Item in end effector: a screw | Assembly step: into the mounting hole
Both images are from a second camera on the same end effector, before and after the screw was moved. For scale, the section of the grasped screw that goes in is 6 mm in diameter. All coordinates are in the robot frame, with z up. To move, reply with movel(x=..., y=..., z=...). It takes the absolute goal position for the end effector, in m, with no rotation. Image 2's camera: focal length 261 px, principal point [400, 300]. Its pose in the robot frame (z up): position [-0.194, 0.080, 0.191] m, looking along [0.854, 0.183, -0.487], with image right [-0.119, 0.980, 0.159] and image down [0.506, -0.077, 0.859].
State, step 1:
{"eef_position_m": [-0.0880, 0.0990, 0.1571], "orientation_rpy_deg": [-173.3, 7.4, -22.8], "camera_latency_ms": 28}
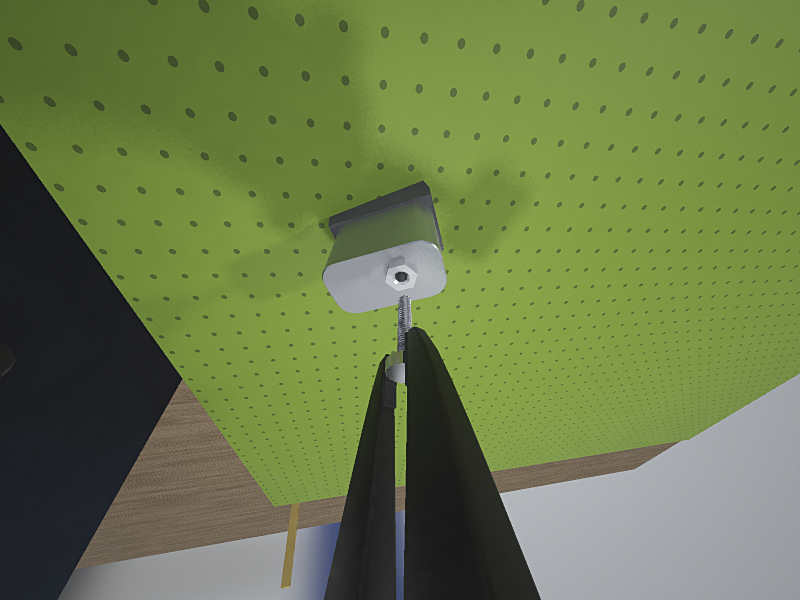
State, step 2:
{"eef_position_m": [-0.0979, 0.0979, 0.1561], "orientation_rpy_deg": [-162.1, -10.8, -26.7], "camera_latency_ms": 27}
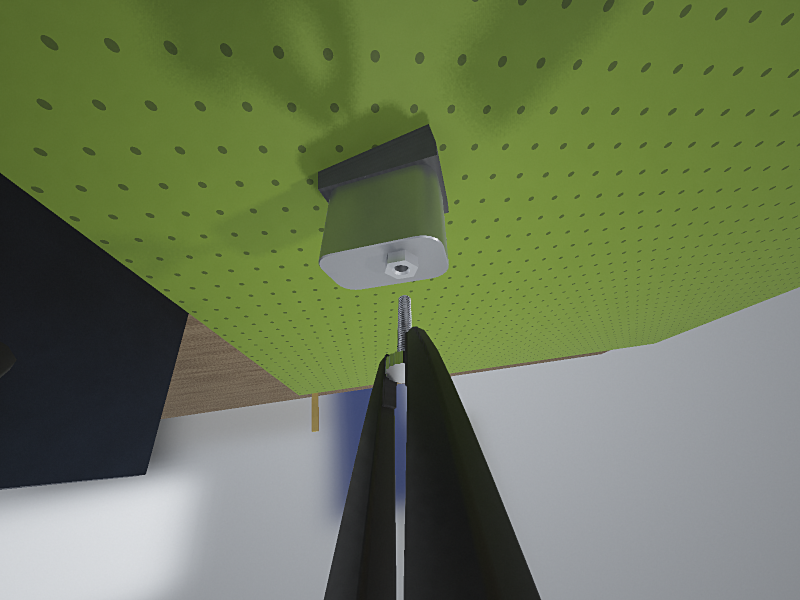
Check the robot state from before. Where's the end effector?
[-0.0979, 0.0979, 0.1561]

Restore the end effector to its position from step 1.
movel(x=-0.0880, y=0.0990, z=0.1571)

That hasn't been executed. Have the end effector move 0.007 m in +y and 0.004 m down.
movel(x=-0.0979, y=0.1049, z=0.1521)
